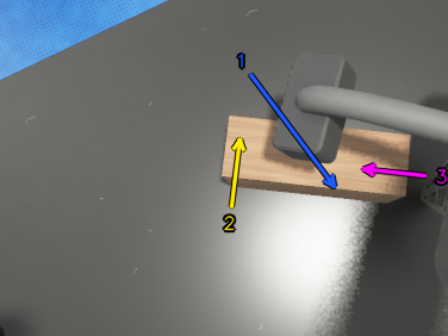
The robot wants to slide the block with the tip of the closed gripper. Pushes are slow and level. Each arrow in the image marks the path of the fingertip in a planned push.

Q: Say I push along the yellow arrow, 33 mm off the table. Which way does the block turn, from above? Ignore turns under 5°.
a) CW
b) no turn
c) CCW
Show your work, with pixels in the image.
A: The push goes from [231, 206] to [239, 139].
In the image, it goes mostly up.
The center of mass is at [314, 162].
The push's line passes left of the center of mass.
Pushing up, left of the center of mass, turns it clockwise.
Answer: a
